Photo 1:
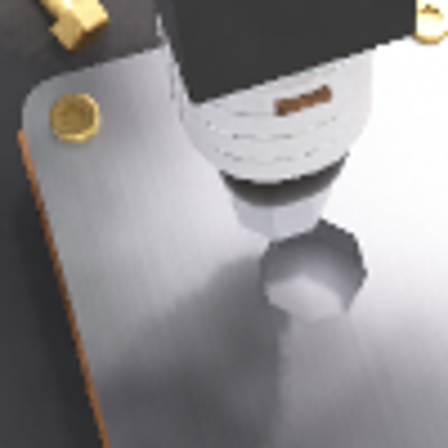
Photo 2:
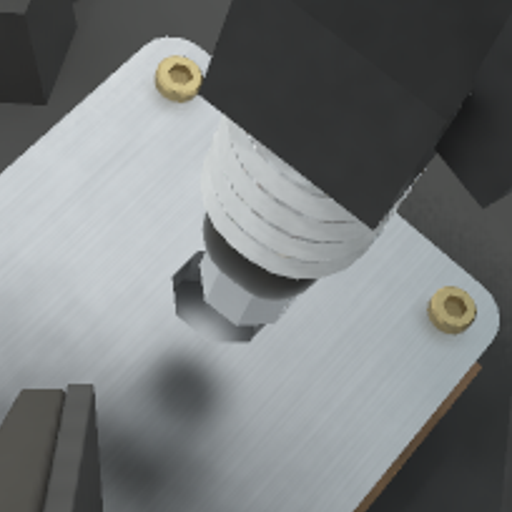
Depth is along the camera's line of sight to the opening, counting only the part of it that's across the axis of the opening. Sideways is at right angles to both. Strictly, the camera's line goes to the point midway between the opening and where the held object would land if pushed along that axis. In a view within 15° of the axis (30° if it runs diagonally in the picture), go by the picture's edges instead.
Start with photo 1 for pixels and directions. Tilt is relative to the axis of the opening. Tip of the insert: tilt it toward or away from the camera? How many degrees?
Away, 5°

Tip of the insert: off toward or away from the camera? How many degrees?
Toward, 5°

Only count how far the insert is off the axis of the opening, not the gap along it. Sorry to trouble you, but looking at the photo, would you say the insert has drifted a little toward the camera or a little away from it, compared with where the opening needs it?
away

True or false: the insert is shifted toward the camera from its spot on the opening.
False

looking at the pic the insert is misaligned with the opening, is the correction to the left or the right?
to the right

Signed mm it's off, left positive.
3.5 mm

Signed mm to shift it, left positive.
-3.5 mm
